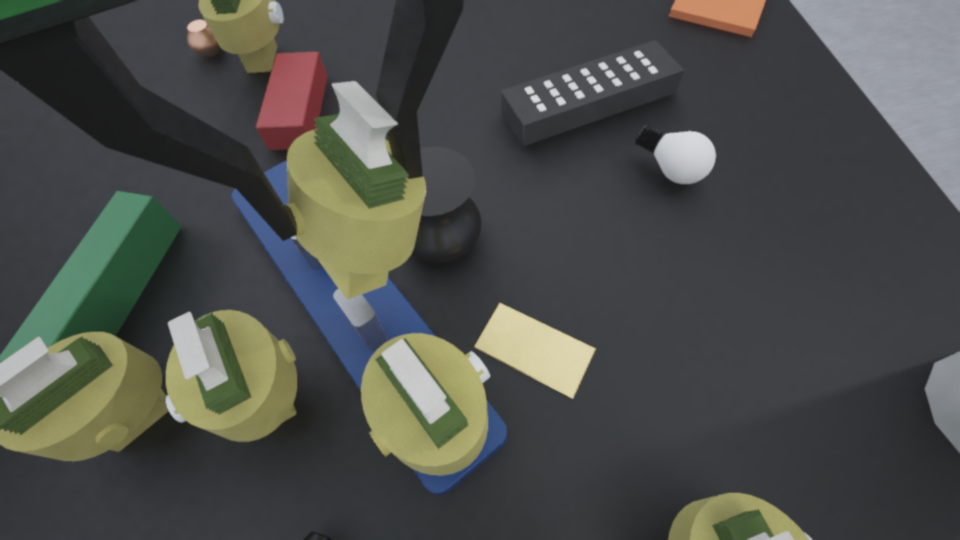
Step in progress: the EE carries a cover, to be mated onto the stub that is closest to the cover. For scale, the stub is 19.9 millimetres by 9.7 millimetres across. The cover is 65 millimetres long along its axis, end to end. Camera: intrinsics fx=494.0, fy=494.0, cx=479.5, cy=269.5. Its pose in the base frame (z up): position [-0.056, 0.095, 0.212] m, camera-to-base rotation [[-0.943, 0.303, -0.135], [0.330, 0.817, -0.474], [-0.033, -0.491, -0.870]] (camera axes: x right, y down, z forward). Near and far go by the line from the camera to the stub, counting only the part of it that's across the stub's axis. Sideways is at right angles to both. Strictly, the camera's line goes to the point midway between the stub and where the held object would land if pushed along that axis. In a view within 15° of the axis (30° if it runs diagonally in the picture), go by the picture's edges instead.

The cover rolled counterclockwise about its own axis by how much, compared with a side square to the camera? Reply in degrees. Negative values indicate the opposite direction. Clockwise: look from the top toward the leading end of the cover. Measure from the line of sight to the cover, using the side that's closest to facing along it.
32
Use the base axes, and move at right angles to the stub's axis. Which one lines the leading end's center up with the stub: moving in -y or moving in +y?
+y
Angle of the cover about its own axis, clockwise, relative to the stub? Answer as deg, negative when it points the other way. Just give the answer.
1
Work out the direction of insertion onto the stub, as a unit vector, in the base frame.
[0.00, 0.00, -1.00]
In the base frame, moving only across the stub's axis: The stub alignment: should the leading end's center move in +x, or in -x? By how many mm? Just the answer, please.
5 mm +x
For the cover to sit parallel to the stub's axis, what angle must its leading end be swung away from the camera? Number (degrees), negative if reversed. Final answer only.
4
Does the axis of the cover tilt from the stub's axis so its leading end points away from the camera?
no
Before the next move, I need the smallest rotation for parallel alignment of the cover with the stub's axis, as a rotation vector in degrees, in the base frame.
[-9, 20, 0]
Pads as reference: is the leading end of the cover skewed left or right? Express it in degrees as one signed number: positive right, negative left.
-21
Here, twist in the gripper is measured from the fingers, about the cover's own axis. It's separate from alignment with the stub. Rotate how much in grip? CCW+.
-8°
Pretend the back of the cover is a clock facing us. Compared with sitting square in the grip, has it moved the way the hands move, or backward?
It has moved backward, 8°.
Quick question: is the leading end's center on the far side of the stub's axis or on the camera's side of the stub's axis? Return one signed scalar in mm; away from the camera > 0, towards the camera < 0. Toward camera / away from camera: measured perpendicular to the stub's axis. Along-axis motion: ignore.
1
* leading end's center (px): (349, 267)
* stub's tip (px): (353, 304)
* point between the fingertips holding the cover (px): (347, 193)
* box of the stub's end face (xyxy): [330, 280, 377, 329]
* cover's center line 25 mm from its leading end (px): (353, 215)
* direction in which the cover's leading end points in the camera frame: [-0.24, 0.68, 0.69]
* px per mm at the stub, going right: 2.6
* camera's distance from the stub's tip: 20.4 cm
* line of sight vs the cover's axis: 43 degrees
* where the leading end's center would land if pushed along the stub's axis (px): (364, 296)
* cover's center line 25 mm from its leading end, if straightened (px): (328, 228)
